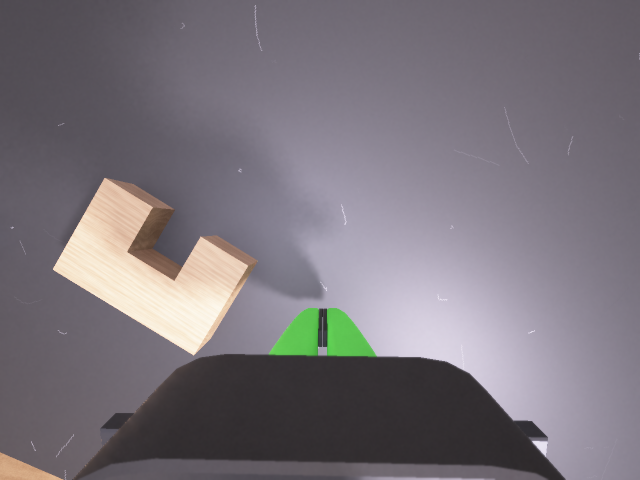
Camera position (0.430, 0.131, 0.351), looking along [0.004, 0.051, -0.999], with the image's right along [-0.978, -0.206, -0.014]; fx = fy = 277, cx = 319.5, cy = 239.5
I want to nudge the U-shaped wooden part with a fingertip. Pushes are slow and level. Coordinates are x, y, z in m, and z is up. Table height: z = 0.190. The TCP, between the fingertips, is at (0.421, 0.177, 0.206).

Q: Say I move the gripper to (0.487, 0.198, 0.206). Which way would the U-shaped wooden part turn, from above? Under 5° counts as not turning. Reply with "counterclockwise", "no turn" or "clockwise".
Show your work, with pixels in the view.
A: The push goes from (322, 314) to (194, 326).
In the view, it goes mostly left.
The center of mass is at (159, 269). Projected to the push's height, it's at (153, 270).
The push's line passes below the center of mass.
Pushing left, below the center of mass, turns it clockwise.
Answer: clockwise
